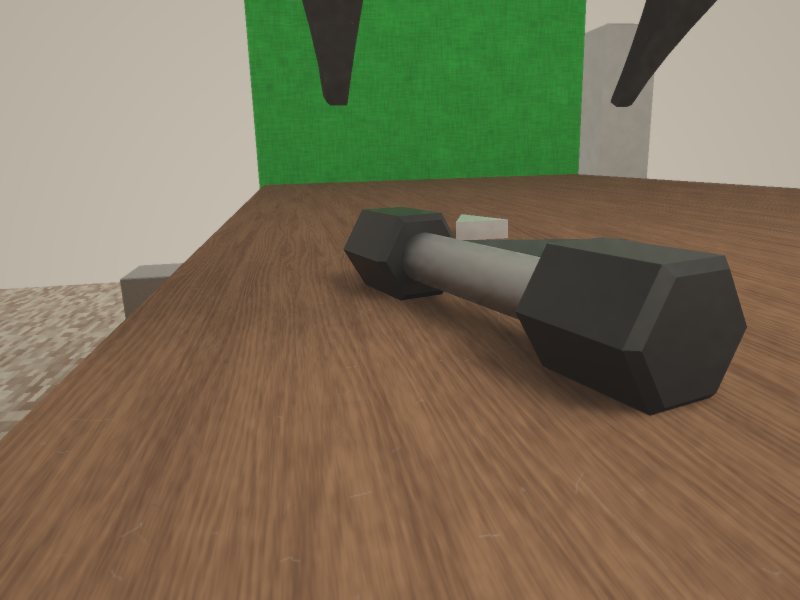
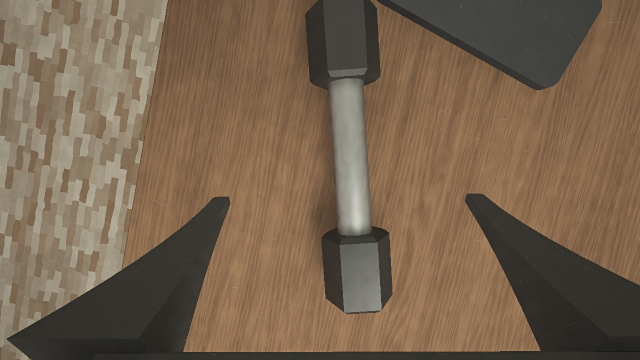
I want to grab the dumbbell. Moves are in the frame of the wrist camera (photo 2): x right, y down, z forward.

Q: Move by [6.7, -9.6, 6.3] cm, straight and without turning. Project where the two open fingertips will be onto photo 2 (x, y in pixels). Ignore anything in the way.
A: [357, 52] and [518, 48]

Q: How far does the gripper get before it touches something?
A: About 9.7 cm
